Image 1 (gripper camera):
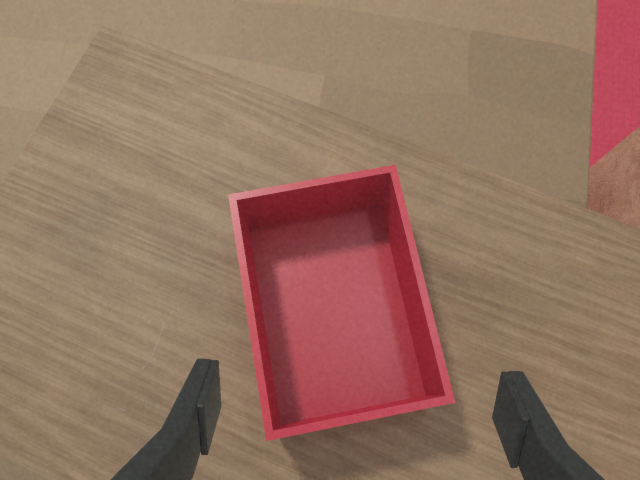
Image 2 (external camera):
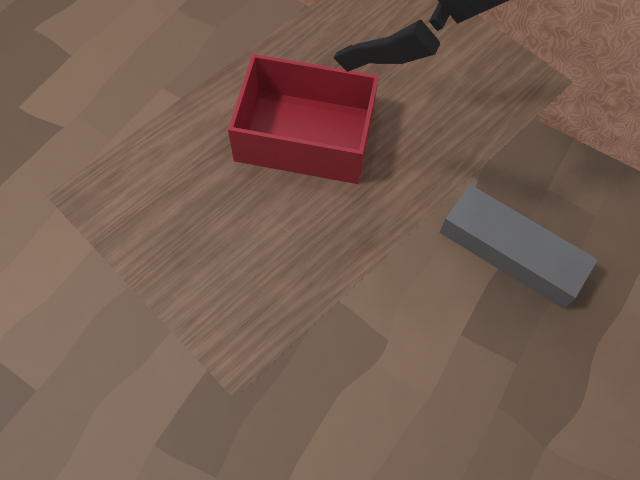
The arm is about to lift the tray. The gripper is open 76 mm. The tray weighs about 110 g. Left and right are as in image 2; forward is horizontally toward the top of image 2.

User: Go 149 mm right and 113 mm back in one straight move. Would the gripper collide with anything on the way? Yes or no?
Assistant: No
